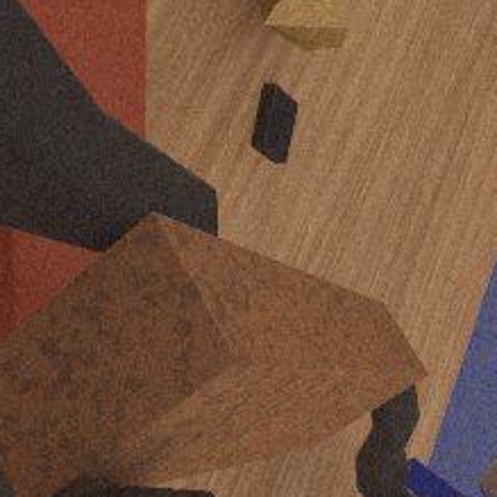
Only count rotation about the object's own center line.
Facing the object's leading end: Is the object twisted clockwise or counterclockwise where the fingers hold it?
Clockwise
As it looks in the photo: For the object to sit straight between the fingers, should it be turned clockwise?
Yes
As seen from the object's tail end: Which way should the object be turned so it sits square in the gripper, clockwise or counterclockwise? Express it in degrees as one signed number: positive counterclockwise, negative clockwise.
-32
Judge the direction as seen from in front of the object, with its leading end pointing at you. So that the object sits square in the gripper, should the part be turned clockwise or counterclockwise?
Counterclockwise
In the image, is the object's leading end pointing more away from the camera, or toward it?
Away
